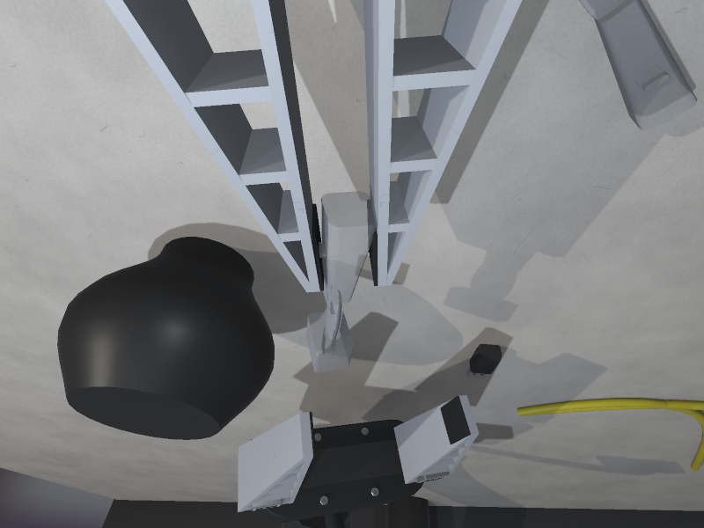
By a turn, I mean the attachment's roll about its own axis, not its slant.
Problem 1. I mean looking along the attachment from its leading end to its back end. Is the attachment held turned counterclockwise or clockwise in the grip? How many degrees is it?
11° clockwise
